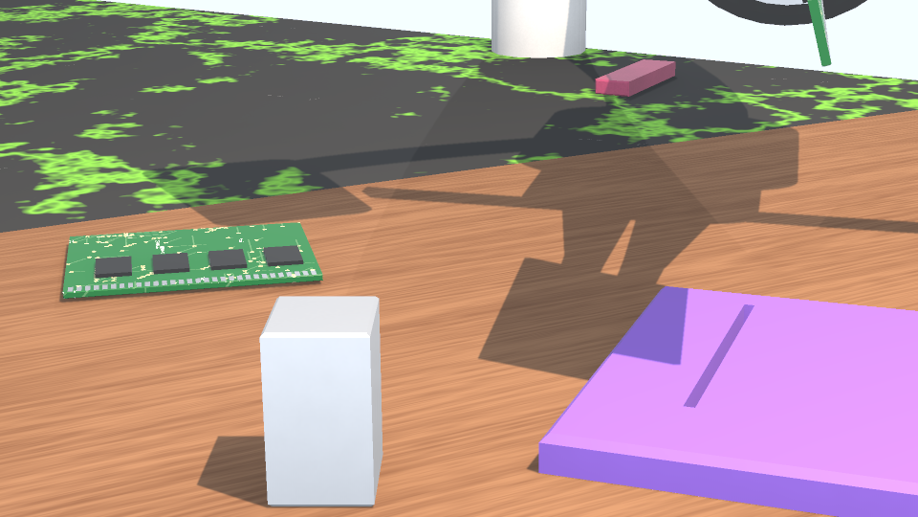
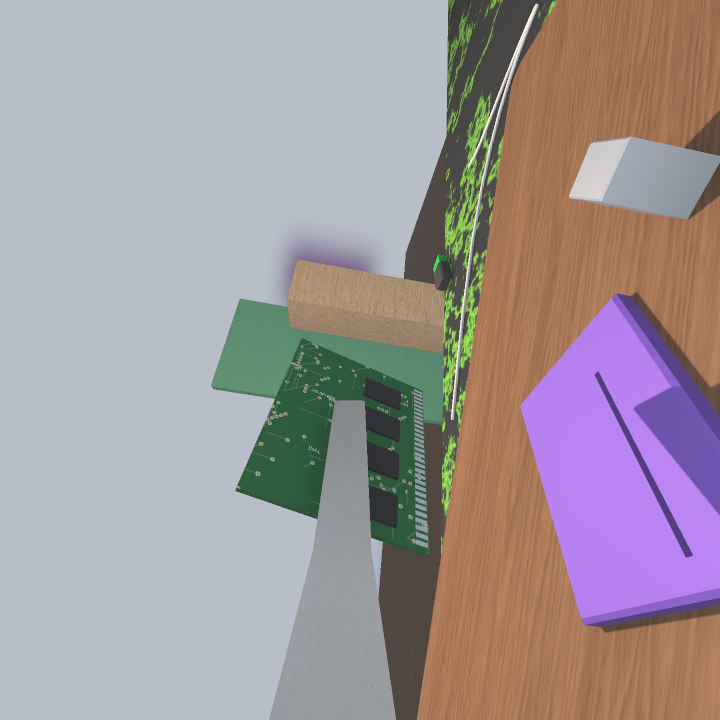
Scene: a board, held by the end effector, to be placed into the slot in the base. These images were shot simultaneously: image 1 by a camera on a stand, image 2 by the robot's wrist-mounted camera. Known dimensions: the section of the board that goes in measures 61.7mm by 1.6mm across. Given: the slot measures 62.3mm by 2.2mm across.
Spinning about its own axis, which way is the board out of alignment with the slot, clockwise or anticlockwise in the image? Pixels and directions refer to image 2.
It's out anticlockwise.
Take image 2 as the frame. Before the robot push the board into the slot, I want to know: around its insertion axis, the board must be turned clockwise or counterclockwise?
Clockwise
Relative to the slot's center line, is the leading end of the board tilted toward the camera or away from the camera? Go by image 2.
Away
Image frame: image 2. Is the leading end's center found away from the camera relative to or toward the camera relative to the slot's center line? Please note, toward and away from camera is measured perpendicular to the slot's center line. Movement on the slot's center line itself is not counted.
Away
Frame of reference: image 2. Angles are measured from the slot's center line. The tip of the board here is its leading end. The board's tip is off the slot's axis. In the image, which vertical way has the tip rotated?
Down
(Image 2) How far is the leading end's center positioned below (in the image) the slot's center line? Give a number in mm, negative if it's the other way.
12.9
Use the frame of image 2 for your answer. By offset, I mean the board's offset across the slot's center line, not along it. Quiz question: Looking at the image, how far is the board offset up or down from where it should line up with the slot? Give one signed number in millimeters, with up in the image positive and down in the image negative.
-12.9 mm
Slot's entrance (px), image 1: x=722, y=351
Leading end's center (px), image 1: x=822, y=29
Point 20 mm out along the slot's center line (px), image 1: x=726, y=254
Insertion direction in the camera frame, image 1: [0.01, 0.96, 0.28]
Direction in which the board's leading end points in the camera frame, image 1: [0.28, 0.92, 0.28]
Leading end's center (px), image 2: x=424, y=456
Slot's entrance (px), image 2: x=634, y=447
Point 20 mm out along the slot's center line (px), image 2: x=573, y=437
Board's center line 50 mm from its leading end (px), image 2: x=278, y=398
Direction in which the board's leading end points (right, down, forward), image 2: [0.90, 0.40, 0.17]
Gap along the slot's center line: 63.6 mm
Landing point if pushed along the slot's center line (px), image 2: x=609, y=484
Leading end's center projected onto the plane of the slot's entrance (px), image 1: x=803, y=350
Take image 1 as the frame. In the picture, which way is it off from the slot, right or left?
right
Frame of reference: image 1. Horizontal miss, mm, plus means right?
15.8 mm
